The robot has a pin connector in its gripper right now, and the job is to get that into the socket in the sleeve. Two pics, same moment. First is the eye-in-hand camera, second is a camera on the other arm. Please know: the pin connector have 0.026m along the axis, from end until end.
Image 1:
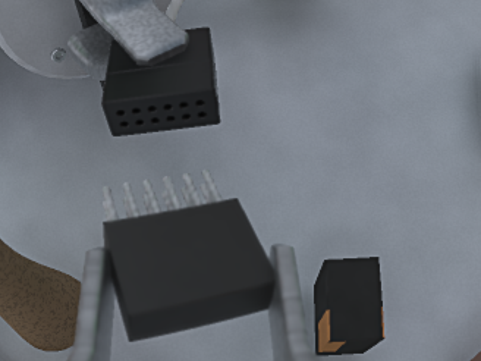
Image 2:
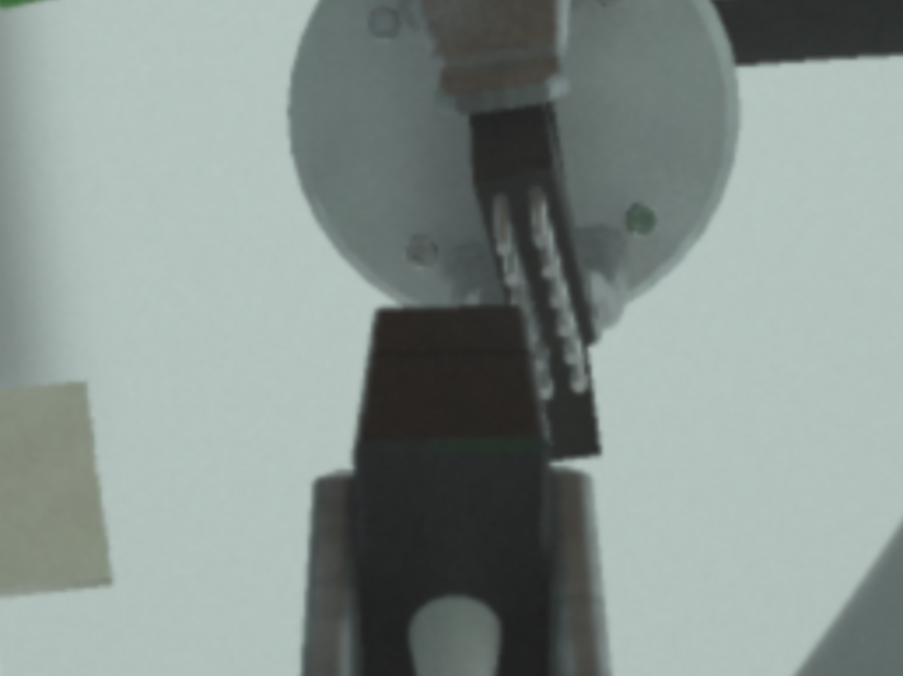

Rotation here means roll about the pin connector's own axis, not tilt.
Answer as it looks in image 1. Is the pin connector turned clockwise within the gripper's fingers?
Yes
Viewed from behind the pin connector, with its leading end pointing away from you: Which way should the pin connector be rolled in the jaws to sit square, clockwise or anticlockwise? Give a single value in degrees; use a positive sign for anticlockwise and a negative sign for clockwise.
5
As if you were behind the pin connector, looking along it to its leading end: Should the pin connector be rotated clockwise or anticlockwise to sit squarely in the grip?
Anticlockwise
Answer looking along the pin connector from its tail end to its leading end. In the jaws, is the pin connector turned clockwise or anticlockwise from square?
Clockwise
